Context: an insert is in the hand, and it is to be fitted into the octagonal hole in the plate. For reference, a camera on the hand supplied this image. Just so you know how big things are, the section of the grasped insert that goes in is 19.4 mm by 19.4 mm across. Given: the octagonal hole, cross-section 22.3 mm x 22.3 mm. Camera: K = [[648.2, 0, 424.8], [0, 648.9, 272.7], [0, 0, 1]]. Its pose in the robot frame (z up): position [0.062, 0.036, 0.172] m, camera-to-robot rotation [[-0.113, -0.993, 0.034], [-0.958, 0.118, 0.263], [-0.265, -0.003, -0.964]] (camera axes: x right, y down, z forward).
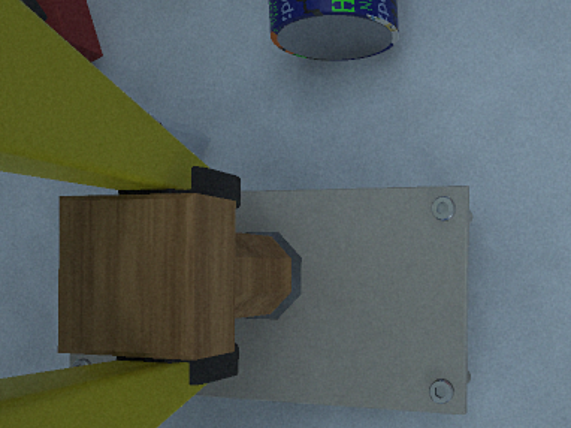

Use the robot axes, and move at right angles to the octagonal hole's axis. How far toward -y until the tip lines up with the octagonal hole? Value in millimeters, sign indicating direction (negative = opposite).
-0.8

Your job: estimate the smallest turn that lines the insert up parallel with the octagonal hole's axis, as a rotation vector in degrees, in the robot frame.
[0, 0, 0]

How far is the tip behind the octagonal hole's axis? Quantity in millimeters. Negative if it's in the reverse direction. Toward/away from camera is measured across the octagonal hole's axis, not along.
-0.8

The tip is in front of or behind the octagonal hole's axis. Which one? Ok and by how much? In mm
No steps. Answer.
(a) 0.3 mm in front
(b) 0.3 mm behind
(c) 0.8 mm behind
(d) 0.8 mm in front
d

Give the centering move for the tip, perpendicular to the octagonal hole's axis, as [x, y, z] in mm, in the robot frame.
[0.0, 0.8, 0.0]

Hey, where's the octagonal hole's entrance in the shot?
(261, 275)

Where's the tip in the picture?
(256, 275)

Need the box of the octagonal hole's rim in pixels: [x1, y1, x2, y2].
[223, 232, 301, 319]

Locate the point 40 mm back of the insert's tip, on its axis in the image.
(149, 275)

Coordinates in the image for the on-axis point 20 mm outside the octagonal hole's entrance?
(217, 275)

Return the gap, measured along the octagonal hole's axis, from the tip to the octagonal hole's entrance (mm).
4.0 mm

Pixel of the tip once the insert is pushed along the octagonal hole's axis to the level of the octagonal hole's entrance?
(264, 275)

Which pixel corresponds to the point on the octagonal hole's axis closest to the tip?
(253, 275)
